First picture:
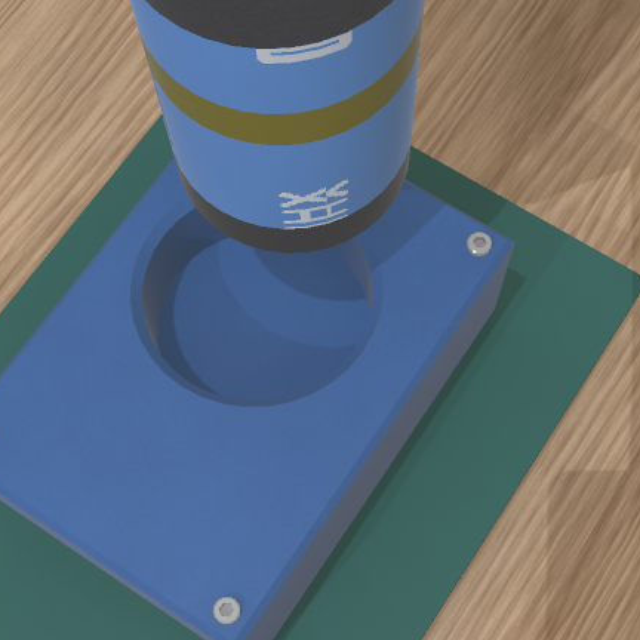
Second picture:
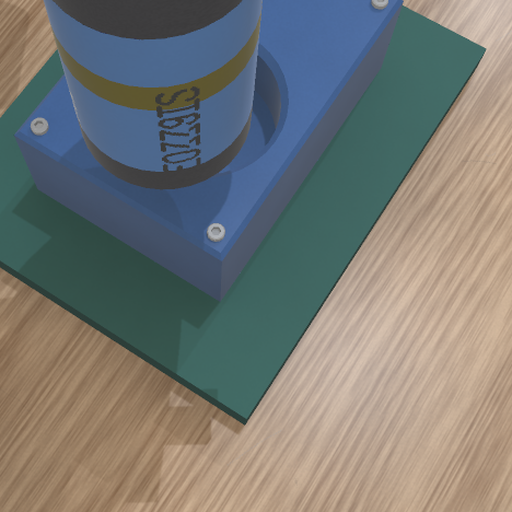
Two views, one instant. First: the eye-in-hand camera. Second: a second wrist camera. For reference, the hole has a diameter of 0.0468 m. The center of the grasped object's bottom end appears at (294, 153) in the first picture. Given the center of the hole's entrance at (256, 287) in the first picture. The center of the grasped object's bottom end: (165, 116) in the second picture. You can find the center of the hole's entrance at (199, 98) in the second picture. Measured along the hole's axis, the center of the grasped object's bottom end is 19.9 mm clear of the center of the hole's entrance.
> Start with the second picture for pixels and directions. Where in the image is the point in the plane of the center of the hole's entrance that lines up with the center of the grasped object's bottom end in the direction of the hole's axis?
(169, 155)

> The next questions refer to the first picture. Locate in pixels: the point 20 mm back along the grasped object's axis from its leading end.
(288, 89)

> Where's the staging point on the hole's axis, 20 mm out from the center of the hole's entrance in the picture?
(247, 240)

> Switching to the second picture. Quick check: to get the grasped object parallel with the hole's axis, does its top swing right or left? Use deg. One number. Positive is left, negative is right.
0

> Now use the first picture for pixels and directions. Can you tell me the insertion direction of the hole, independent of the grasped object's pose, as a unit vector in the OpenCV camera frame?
[0.01, 0.30, 0.96]

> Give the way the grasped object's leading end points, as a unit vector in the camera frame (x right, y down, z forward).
[0.01, 0.30, 0.96]

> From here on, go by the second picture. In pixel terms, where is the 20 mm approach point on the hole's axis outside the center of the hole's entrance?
(198, 54)

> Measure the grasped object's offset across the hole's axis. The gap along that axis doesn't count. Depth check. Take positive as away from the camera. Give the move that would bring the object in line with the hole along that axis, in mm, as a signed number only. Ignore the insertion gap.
+17.6

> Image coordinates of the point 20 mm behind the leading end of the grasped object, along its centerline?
(161, 68)

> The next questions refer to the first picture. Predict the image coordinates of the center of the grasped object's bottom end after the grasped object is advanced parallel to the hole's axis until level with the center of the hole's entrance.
(299, 207)
